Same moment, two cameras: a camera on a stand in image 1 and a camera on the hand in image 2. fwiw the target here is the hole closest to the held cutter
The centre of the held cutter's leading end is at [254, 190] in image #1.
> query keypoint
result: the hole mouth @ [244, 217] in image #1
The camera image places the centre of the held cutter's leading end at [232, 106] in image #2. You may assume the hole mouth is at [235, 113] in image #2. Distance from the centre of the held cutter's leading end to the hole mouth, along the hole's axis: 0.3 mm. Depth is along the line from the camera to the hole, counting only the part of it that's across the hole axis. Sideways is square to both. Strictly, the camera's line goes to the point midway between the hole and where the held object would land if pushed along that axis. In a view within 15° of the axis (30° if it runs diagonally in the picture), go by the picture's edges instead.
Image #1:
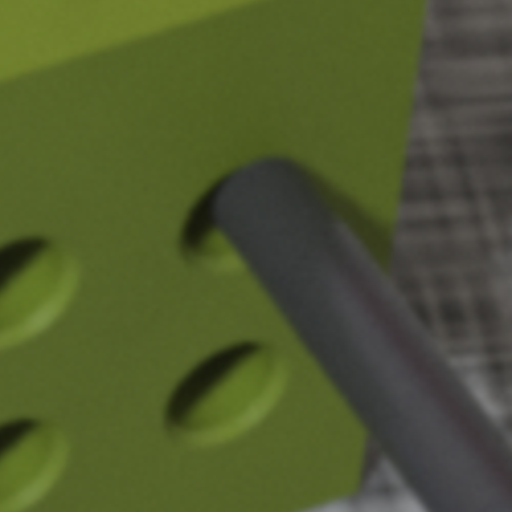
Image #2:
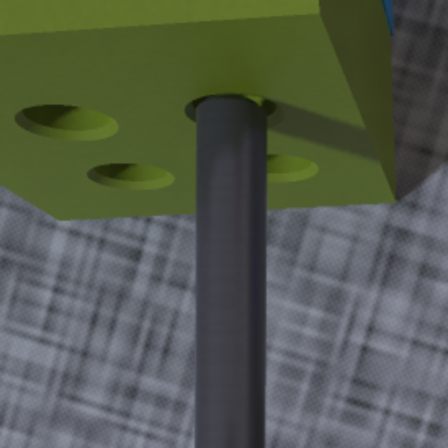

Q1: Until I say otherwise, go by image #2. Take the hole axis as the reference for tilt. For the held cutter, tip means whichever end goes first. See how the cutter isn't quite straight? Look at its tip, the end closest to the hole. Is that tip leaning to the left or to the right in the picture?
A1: Right

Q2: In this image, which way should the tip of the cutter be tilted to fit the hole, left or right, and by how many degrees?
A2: Left, 3 degrees

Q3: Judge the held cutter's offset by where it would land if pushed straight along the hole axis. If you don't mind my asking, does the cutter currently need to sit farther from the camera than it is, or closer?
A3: farther

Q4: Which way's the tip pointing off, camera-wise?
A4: Away from the camera.

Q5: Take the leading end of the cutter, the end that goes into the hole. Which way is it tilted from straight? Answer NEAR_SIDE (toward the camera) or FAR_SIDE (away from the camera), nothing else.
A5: FAR_SIDE

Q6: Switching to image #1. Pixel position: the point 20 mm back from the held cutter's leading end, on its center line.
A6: [394, 379]

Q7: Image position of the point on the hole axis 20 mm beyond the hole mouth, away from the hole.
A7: [391, 411]

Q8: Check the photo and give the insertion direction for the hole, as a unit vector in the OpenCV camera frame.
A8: [-0.44, -0.69, 0.57]

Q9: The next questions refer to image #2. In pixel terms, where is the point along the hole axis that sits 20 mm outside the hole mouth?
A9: [243, 313]

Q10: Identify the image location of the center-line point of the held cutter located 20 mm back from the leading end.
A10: [231, 309]

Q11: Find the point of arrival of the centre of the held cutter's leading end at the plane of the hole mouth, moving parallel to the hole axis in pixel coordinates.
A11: [231, 103]

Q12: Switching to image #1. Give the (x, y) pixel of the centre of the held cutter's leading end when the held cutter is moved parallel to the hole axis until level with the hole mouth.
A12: [252, 188]
